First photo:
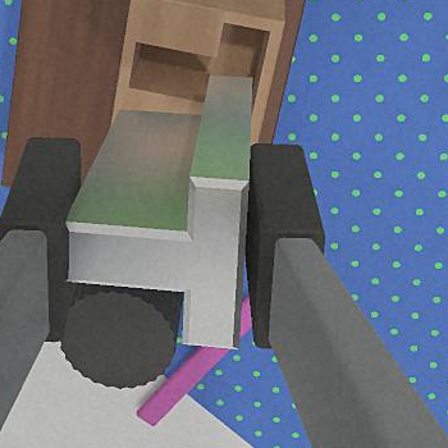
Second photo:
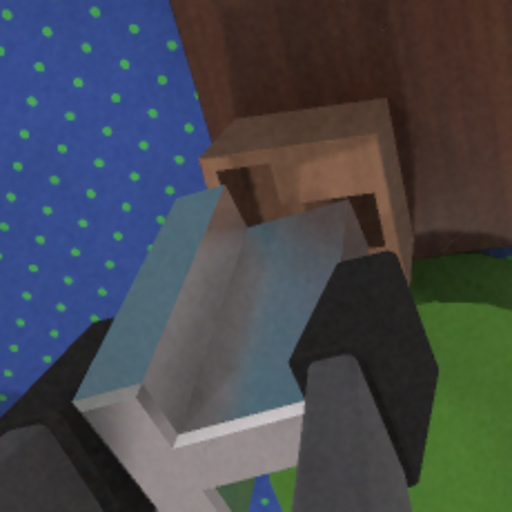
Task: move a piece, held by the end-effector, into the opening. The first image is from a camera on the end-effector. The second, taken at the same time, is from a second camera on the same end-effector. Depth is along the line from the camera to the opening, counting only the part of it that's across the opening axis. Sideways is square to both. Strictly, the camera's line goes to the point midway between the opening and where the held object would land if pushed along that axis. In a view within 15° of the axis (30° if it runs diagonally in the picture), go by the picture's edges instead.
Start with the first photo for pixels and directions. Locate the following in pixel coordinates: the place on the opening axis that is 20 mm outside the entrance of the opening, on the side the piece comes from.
(187, 111)

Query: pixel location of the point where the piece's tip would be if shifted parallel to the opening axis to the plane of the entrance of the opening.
(191, 97)

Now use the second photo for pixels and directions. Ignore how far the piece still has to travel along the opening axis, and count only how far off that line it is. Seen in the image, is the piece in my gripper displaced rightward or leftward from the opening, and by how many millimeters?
Leftward, 3 mm

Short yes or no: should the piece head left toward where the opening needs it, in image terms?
No

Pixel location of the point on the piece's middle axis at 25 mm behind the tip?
(269, 309)

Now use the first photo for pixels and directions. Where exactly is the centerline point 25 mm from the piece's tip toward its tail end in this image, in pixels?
(173, 175)

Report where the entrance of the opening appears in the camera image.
(194, 77)

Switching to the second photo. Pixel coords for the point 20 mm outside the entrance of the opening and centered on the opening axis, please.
(294, 265)

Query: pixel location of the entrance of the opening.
(308, 230)

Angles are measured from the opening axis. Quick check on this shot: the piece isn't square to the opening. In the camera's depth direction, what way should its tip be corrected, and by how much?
Away from the camera, 6°

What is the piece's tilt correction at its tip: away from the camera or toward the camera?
The tip needs 6° away from the camera.

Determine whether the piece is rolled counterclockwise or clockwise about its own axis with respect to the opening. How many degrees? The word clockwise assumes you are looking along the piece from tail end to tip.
8 deg counterclockwise

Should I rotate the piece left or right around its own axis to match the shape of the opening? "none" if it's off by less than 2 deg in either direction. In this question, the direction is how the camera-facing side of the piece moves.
right

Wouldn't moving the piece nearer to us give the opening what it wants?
No

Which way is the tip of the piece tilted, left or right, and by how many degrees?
Left, 5 degrees

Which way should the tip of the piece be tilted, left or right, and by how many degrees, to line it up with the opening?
Right, 5 degrees

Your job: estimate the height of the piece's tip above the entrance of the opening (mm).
21

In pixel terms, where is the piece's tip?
(286, 240)

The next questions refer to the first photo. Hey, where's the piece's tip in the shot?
(183, 134)

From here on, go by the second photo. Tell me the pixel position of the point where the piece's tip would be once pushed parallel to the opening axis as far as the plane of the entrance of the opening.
(301, 206)
